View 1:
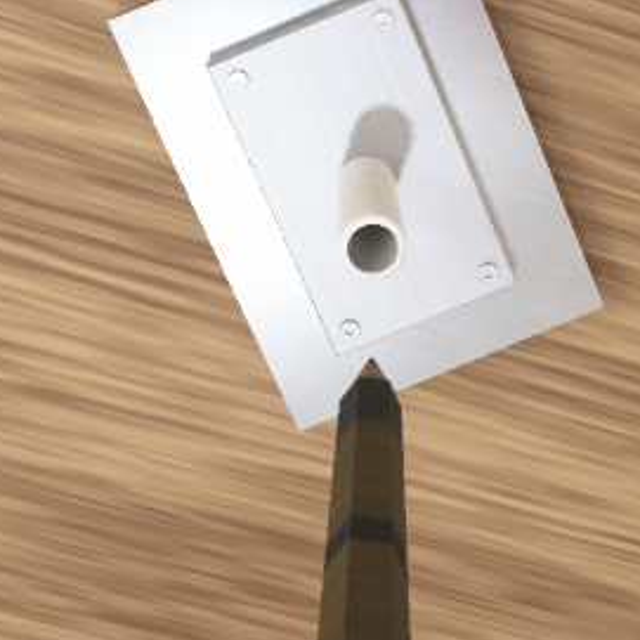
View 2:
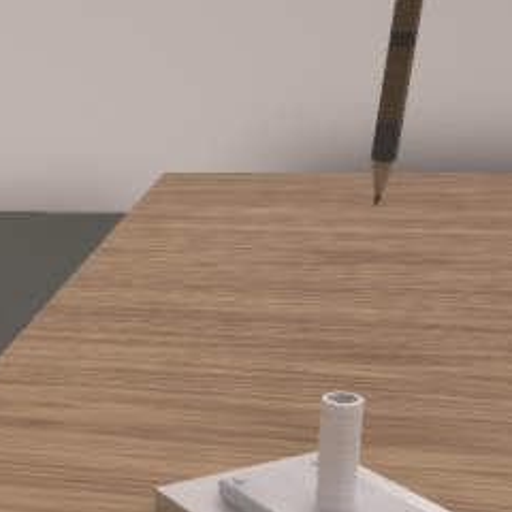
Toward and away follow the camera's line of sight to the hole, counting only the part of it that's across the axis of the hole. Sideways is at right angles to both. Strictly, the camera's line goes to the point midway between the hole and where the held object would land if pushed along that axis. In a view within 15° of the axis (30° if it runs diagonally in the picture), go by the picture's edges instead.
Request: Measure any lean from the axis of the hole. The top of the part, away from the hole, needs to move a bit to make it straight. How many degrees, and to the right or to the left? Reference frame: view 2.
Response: 4.4° to the left
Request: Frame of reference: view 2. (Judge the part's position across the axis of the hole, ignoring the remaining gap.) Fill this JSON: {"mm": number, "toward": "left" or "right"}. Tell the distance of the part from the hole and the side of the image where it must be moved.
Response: {"mm": 5.8, "toward": "left"}
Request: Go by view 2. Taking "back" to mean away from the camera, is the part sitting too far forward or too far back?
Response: too far forward
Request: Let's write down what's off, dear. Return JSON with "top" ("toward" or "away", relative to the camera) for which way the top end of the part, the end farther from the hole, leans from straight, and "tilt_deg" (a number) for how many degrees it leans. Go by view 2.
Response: {"top": "toward", "tilt_deg": 4.6}
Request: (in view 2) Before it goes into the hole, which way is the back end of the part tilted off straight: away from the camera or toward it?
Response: The back end is tilted 4.6° toward the camera.
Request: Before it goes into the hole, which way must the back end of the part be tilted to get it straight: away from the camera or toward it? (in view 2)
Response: The back end must be tilted 4.6° away from the camera.
